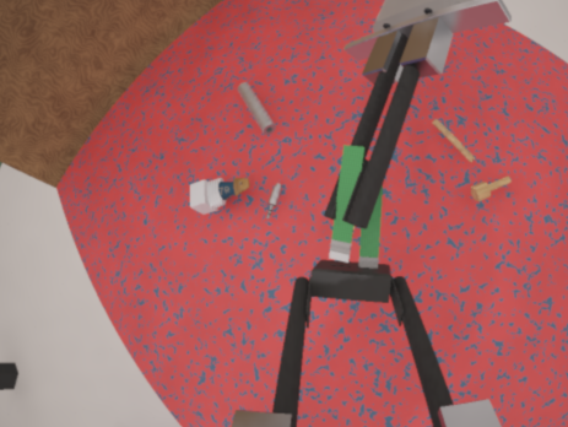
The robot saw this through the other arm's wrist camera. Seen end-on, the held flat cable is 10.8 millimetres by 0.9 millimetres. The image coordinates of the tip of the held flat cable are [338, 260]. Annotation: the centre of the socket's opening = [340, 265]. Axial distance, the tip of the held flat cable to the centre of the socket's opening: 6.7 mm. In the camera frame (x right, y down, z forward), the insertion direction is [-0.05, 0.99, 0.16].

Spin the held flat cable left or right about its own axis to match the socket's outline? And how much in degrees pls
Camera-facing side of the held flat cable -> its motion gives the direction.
Hard to tell from this view: somewhere between 11 degrees right and 39 degrees right. I'd look again from closer, or from another side.

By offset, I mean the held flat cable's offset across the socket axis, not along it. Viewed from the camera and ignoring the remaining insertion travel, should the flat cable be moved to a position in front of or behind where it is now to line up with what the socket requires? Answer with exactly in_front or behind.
behind

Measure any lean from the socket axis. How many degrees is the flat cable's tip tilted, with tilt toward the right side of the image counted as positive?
-5°

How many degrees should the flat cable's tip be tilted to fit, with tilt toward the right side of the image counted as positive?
5°

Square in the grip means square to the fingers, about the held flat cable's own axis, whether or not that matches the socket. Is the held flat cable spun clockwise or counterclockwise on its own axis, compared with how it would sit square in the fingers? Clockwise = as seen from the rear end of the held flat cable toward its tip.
Counterclockwise

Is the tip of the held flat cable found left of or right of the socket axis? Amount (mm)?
Left, 1.0 mm
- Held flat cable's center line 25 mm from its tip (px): [345, 212]
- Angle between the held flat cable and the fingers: 18 degrees
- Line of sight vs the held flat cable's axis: 74 degrees
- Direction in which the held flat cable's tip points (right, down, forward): [-0.13, 0.97, 0.21]
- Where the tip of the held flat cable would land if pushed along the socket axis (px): [338, 272]
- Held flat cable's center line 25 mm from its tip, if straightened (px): [341, 211]
